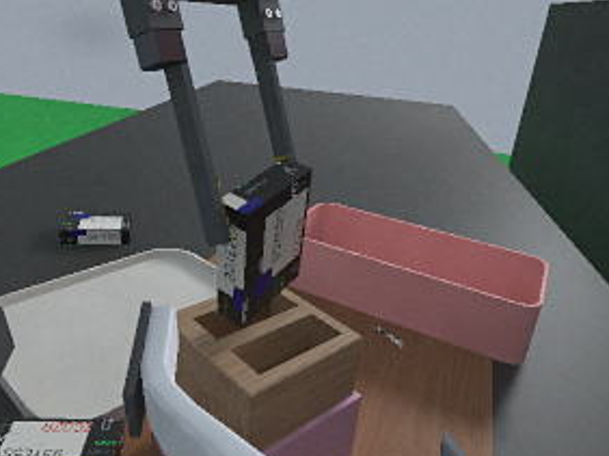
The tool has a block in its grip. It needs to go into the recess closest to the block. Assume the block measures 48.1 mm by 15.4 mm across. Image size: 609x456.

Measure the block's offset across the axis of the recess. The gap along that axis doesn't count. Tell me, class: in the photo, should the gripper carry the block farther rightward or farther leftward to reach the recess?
It should carry it farther leftward.
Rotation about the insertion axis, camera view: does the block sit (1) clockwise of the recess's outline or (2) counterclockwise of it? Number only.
2
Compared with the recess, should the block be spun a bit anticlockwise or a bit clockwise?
clockwise
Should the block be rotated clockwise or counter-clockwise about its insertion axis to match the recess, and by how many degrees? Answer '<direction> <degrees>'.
clockwise 13
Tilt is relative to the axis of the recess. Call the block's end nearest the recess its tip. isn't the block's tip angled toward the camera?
no
